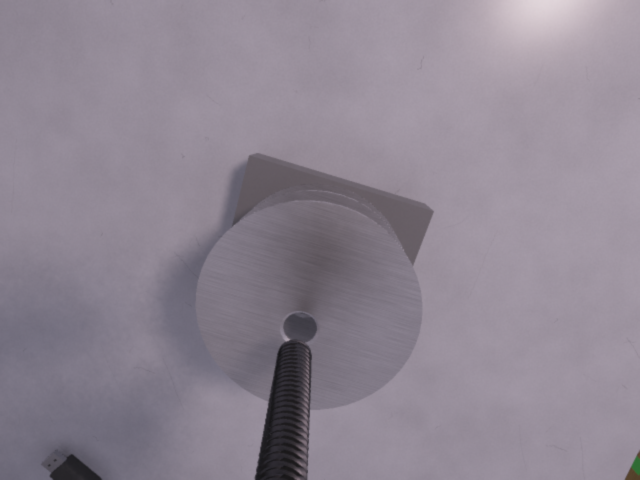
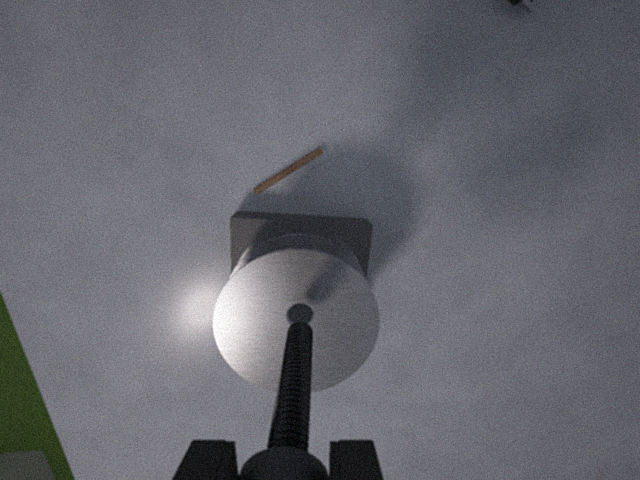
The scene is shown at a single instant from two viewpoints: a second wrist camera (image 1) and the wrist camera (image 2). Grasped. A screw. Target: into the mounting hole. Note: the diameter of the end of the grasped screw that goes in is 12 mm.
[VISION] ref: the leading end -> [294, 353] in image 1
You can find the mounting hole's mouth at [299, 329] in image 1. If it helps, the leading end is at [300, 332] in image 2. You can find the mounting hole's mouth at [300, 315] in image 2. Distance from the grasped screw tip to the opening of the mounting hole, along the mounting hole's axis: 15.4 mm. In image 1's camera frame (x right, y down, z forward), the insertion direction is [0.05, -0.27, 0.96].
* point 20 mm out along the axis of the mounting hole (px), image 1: [293, 358]
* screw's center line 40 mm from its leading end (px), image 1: [284, 445]
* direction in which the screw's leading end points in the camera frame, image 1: [0.00, -0.29, 0.96]
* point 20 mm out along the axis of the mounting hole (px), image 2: [300, 340]
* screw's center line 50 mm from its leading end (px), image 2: [289, 430]
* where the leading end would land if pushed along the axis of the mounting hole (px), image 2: [300, 313]
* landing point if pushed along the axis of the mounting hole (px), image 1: [299, 331]
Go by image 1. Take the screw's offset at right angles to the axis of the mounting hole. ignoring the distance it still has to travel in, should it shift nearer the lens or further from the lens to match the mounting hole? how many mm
nearer the lens, 1 mm
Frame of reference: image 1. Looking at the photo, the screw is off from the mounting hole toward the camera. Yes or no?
No
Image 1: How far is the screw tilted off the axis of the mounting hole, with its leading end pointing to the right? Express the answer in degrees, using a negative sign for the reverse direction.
-3.0
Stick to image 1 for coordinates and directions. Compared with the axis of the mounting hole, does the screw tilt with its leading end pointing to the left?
yes
